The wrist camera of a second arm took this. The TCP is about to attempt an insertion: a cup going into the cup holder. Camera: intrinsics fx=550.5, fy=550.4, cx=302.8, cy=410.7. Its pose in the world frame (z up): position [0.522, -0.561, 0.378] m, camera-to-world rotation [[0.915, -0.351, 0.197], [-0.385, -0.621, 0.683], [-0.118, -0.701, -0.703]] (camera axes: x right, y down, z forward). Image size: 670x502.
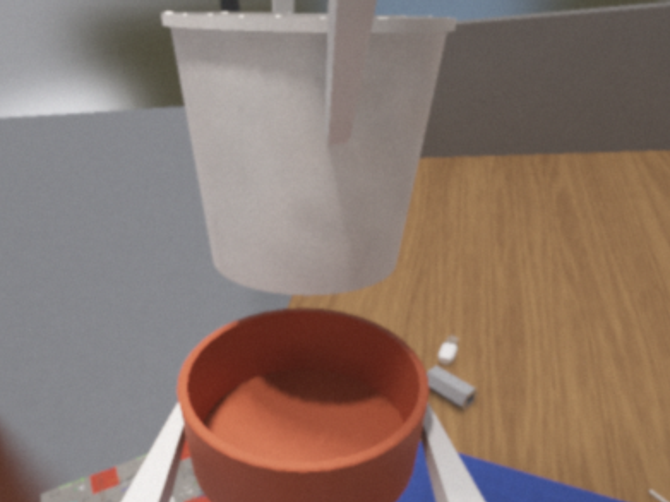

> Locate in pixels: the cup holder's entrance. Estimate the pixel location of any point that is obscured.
(303, 375)

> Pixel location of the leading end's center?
(305, 256)

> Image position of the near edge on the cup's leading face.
(305, 295)

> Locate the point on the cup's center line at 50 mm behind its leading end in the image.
(308, 27)

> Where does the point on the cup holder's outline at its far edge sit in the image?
(303, 311)

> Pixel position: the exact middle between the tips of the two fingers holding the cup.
(305, 84)

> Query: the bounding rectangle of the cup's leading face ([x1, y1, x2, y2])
[213, 227, 396, 294]

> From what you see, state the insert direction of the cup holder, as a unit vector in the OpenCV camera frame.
[0.00, 0.73, 0.69]

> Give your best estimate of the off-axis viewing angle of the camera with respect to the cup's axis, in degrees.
69 deg

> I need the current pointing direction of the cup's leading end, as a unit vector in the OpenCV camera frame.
[-0.01, 0.81, 0.59]

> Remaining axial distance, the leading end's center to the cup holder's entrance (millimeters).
15.2 mm

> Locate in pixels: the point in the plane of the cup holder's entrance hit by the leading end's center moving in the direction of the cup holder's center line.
(304, 306)

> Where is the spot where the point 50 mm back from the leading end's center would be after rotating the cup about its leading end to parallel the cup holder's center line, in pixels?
(305, 30)

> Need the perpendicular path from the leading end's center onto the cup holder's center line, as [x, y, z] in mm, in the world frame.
[-12.2, -28.2, 1.0]

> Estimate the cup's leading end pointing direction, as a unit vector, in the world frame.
[-0.18, -0.09, -0.98]

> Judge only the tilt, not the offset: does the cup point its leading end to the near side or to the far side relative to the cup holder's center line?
near side

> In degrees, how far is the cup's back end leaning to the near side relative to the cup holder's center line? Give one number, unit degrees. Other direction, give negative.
-7

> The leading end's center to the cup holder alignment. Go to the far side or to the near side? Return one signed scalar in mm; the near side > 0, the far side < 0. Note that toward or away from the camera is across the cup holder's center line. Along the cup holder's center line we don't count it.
30.7

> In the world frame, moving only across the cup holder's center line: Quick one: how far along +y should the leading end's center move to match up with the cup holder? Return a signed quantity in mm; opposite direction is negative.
-28.2

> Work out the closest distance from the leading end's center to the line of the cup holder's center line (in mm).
30.8 mm
